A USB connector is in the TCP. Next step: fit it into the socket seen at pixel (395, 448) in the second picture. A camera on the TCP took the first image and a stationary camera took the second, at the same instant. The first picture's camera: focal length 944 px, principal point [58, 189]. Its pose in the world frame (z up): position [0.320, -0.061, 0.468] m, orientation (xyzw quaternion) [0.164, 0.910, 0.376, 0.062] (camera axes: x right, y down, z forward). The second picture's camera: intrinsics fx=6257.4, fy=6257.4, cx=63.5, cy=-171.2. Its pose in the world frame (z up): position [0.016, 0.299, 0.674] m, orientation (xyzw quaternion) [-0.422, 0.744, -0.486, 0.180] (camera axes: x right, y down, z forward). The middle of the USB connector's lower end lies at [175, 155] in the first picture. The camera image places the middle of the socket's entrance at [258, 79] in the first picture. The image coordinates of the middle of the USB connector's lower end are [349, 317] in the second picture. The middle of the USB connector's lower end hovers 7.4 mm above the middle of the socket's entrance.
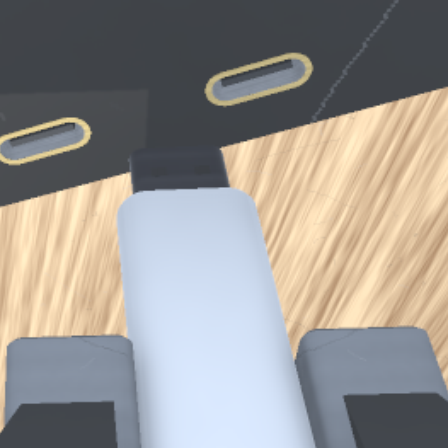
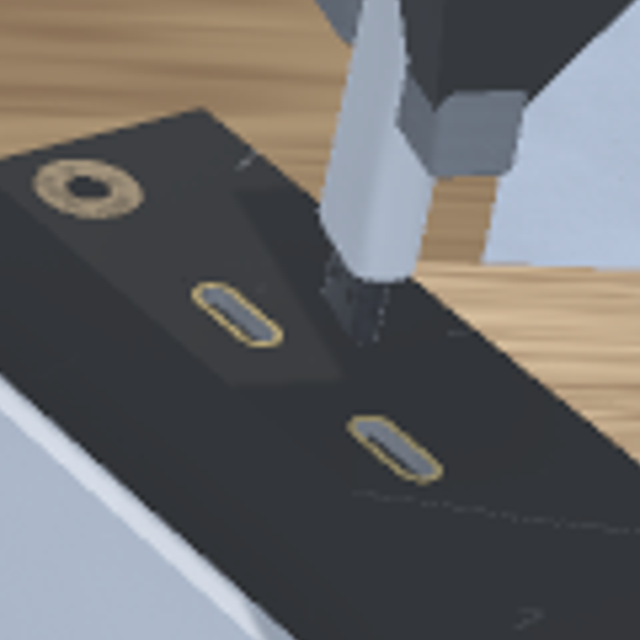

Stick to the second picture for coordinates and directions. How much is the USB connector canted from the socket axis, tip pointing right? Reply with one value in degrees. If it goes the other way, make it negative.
-1.1
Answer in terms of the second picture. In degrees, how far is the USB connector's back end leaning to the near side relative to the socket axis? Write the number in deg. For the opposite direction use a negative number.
+0.3
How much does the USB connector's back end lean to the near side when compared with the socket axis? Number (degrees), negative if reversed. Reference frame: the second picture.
+0.3
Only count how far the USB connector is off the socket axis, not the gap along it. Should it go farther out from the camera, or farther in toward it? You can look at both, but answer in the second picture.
Farther in toward the camera, 6.4 mm.
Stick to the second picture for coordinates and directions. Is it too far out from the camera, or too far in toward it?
Too far out from the camera, 6.4 mm.
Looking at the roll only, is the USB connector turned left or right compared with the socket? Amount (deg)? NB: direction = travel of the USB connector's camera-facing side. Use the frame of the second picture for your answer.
Left, 18.3 degrees
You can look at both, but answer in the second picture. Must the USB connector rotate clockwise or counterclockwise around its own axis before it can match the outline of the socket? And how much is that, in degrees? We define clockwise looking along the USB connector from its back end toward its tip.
Counterclockwise, 18.3 degrees
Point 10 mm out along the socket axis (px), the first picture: [277, 153]
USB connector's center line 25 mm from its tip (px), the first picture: [216, 395]
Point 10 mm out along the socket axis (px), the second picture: [415, 345]
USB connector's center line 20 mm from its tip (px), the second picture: [395, 108]
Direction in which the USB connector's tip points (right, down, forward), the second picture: [-0.16, 0.87, 0.47]
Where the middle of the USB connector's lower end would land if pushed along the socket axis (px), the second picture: [334, 393]
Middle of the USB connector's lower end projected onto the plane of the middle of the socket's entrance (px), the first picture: [167, 102]
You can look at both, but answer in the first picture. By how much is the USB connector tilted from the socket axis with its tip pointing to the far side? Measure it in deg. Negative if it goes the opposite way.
+0.7
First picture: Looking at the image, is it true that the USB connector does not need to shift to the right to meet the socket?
No
